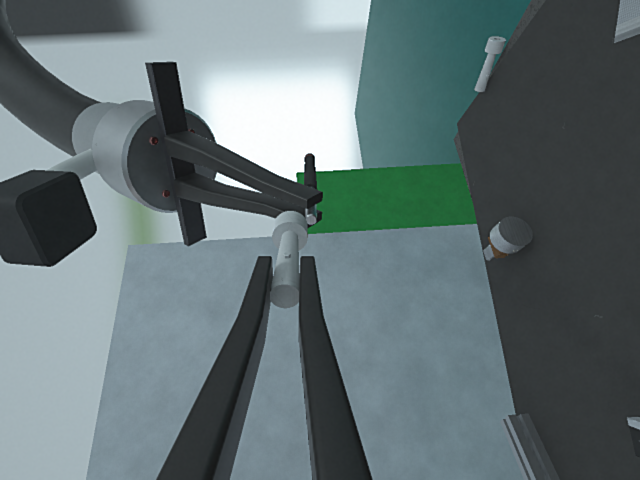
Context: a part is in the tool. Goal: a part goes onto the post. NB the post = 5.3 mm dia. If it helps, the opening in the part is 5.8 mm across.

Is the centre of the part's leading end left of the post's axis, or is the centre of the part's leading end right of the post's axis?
Left

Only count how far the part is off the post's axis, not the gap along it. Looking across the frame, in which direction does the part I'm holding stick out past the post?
To the left.

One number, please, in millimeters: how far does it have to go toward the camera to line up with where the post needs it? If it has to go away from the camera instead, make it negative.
+3.2 mm

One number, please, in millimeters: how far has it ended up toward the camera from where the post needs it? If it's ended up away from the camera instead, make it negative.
-3.2 mm

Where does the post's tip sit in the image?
(311, 219)

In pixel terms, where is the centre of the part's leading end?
(290, 225)

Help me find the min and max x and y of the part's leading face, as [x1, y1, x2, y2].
[274, 210, 307, 239]

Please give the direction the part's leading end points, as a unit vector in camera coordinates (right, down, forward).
[-0.02, -0.51, 0.86]

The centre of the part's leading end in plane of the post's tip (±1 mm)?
Yes

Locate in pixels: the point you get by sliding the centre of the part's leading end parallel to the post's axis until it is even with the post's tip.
(290, 225)

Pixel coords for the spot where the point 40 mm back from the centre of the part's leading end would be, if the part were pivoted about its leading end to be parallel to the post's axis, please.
(286, 280)
